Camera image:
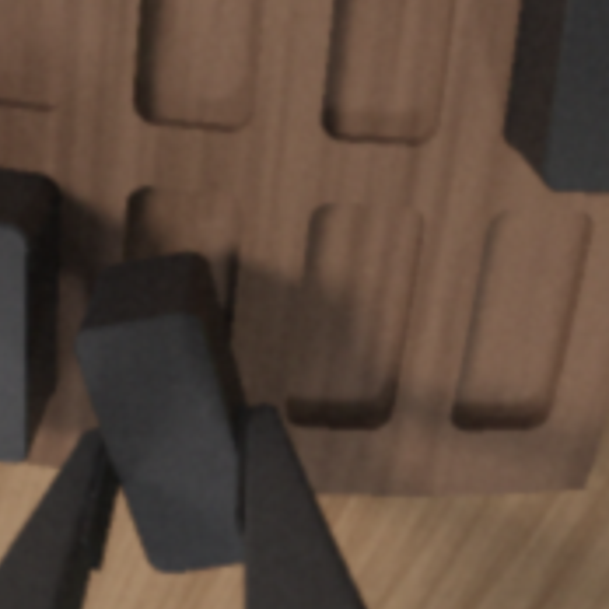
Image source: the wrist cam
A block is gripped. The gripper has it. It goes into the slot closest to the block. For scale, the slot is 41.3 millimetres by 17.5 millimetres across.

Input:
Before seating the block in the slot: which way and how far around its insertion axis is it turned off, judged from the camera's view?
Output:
counterclockwise 18°
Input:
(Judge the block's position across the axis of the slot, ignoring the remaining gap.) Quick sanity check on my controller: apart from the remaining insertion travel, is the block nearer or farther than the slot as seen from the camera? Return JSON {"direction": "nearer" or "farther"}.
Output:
{"direction": "farther"}
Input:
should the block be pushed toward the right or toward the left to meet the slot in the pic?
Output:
toward the left
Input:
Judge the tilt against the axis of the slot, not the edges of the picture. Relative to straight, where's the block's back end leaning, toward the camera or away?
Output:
It's leaning toward the camera.
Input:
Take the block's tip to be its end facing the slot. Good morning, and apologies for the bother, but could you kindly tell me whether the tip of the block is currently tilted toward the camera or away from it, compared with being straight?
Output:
Away
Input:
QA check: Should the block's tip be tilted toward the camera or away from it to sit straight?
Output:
The tip should be tilted 5° toward the camera.
